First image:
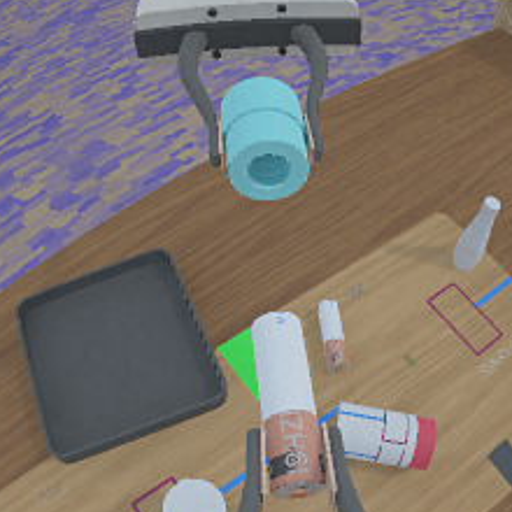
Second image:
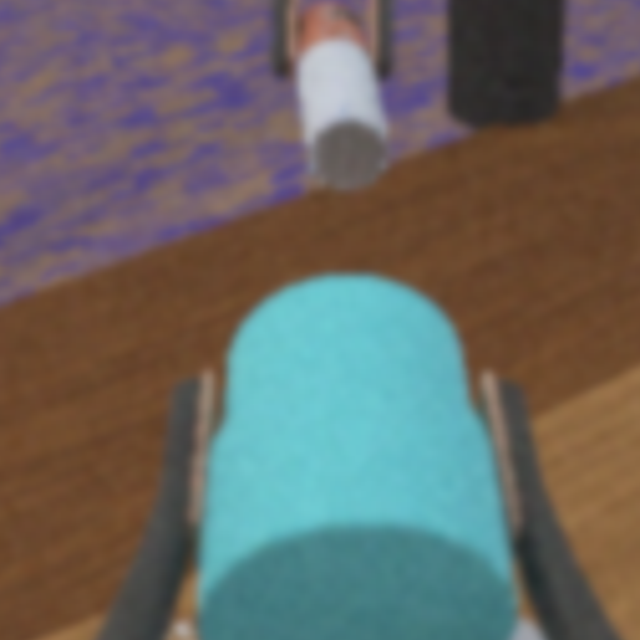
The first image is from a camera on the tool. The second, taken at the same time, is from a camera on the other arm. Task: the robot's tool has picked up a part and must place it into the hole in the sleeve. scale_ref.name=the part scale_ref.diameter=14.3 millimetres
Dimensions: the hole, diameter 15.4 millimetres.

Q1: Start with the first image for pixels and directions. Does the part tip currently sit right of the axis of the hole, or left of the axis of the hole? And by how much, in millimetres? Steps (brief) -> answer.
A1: Tip at x=275, y=325, hole at x=268, y=171
Gap along the axis ≈ 63.3 mm
Pushed straight in, it lands at x=260, y=181
Its miss has a component of 9.8 px left
Scale that way ≈ 2.81 px/mm
Offset = 9.8 / 2.81 = 3.5 mm
Answer: Left, 3.5 mm

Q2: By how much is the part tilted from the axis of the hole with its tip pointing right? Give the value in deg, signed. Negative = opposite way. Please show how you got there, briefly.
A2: Tip at x=275, y=325
50 mm back along its center line: x=299, y=490
If it were straight, that would be at x=291, y=493
The difference has a component of 8.4 px right
At about 4.01 px/mm, that's 8.4 / 4.01 = 2.1 mm
Its tail end leans asin(2.1 / 50) = 2° that way, so its tip points left
Answer: -2

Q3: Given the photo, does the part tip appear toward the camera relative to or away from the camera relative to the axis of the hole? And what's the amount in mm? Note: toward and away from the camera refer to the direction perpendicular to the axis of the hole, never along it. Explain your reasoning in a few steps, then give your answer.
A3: The first image: tip at x=275, y=325, hole at x=268, y=171
The second image: tip at x=349, y=154, hole at x=345, y=370
Let g be the gap along the axis, d the offset away from the first image's camera, and s the offset to the right in the first image
s ≈ -3.5 mm
In the first image it looks 43.8 mm out along the axis: 0.65 g + 0.76 d + 0.01 s = 43.8
In the second image it looks 36.5 mm out along the axis: 0.63 g - 0.77 d + 0.12 s = 36.5
Solving: g = 63.1 mm, d = 3.7 mm
Answer: Away, 3.7 mm

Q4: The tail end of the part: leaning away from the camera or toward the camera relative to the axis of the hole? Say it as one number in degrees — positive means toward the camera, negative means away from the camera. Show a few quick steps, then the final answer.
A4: If it were straight, the part would be seen about 56° from end-on
It's seen about 55° from end-on
Its tail end leans 56 - 55 = 1° toward the camera, so its tip points away from the camera
Answer: 1
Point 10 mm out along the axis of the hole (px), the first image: x=271, y=190
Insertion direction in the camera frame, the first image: [-0.04, -0.89, 0.45]
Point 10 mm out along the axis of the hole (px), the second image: x=342, y=322
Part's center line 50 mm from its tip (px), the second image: x=328, y=33
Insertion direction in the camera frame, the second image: [-0.05, 0.57, -0.82]
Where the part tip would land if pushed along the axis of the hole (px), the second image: x=369, y=396

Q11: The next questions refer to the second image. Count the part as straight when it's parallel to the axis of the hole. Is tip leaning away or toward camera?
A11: away

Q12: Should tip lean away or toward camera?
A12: toward
